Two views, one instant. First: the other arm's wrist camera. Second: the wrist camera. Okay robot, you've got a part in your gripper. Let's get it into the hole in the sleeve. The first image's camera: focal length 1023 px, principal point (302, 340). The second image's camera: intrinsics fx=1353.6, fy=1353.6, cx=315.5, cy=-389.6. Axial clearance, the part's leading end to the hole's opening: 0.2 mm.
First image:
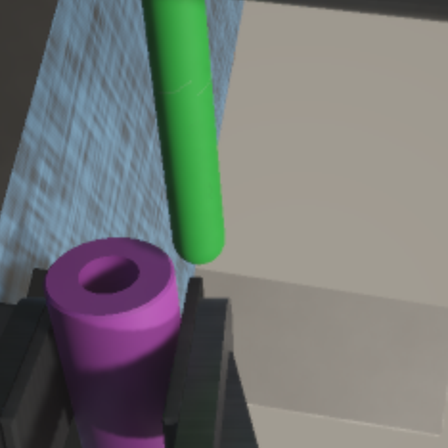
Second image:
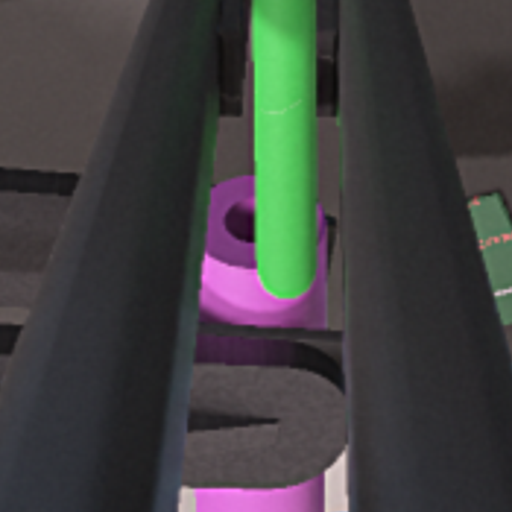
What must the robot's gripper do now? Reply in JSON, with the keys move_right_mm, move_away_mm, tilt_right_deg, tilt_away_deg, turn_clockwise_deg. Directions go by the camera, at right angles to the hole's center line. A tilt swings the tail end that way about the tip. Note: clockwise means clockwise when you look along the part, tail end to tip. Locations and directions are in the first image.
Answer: {"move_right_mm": -11.4, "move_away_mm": -0.5, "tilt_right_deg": 0, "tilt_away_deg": 0, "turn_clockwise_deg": 0}
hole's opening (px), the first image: (108, 274)
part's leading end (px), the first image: (200, 258)
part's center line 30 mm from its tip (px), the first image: (176, 31)
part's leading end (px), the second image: (287, 289)
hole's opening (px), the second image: (256, 219)
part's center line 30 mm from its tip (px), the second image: (285, 46)
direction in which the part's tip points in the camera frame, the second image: [0.00, 0.96, 0.28]
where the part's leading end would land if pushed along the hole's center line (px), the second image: (287, 290)
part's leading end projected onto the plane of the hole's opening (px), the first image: (201, 259)
